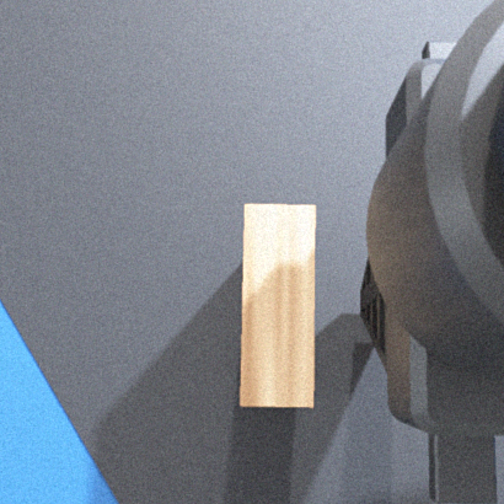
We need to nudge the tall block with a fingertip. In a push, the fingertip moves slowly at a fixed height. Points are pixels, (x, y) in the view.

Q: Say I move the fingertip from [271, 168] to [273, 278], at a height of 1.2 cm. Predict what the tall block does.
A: It slides along with almost no turn.
